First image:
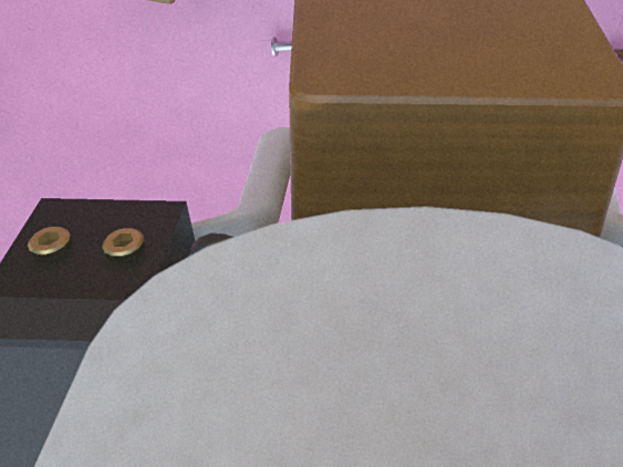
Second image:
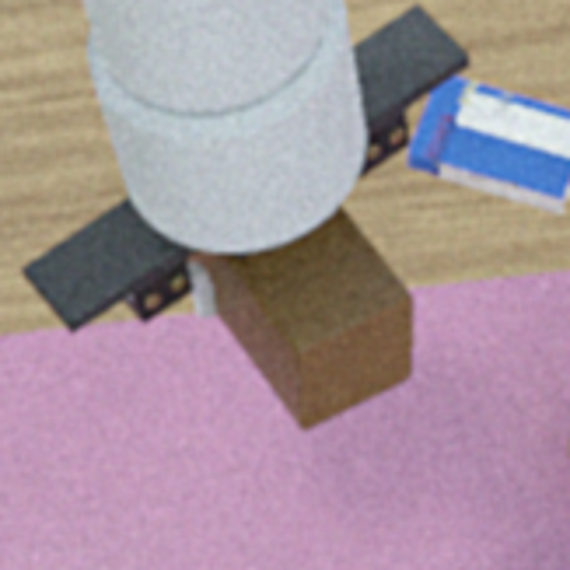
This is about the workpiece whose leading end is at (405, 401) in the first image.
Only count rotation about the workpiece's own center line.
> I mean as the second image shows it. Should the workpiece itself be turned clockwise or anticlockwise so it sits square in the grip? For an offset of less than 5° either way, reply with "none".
Anticlockwise

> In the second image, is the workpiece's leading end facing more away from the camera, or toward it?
Toward

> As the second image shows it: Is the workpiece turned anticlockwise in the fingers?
No

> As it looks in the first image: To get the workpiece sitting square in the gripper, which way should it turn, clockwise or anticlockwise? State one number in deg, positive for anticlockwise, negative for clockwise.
-7

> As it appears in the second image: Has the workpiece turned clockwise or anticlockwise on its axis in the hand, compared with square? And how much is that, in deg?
7° clockwise
